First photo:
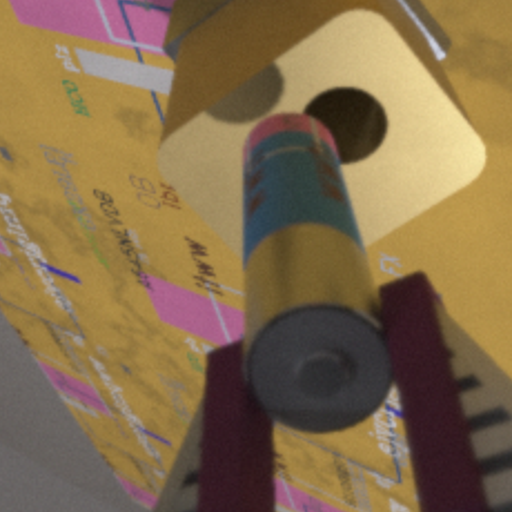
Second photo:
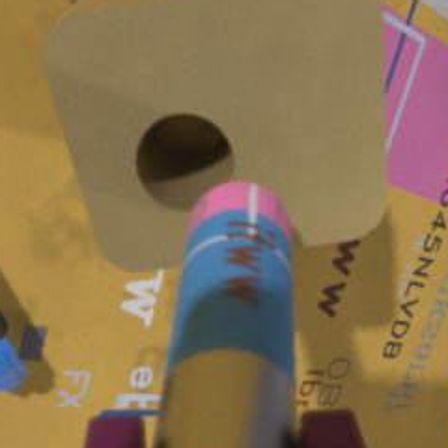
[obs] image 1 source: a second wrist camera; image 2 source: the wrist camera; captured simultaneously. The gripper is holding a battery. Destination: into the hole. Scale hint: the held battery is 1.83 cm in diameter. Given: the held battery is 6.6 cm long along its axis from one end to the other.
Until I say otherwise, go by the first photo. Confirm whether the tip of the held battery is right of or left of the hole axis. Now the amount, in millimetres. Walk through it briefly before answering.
Tip at (288, 155), hole at (343, 126)
Gap along the axis ≈ 13.9 mm
Pushed straight in, it lands at (285, 121)
Its miss has a component of 55.9 px left
Scale that way ≈ 4.73 px/mm
Offset = 55.9 / 4.73 = 11.8 mm
Final answer: left, 11.8 mm

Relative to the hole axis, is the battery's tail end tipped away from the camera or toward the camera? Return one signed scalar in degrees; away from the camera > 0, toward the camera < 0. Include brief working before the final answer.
If it were straight, the battery would be seen about 31° from end-on
It's seen about 23° from end-on
Its tail end leans 31 - 23 = 8° toward the camera, so its tip points away from the camera
Final answer: -8

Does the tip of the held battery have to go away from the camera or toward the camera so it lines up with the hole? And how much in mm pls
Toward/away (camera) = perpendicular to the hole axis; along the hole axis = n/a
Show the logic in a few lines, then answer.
The first photo: tip at (288, 155), hole at (343, 126)
The second photo: tip at (240, 227), hole at (185, 164)
Let g be the gap along the axis, d the offset away from the first photo's camera, and s the offset to the right in the first photo
s ≈ -11.8 mm
In the first photo it looks 3.4 mm out along the axis: 0.49 g + 0.87 d + 0.06 s = 3.4
In the second photo it looks 9.9 mm out along the axis: 0.32 g - 0.92 d - 0.21 s = 9.9
Solving: g = 14.0 mm, d = -3.2 mm
Final answer: away, 3.2 mm
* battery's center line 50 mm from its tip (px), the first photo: (309, 300)
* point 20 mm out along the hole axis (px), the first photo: (354, 177)
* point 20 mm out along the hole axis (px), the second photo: (182, 204)
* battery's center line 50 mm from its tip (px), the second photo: (227, 425)
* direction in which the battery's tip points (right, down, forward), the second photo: [0.03, -0.69, 0.73]
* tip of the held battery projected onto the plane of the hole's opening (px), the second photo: (237, 198)

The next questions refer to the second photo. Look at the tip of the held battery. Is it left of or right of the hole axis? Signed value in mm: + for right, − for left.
10.1

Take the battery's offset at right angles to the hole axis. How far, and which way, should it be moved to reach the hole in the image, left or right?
10.1 mm left

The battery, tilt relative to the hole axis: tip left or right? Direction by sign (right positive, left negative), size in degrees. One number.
4
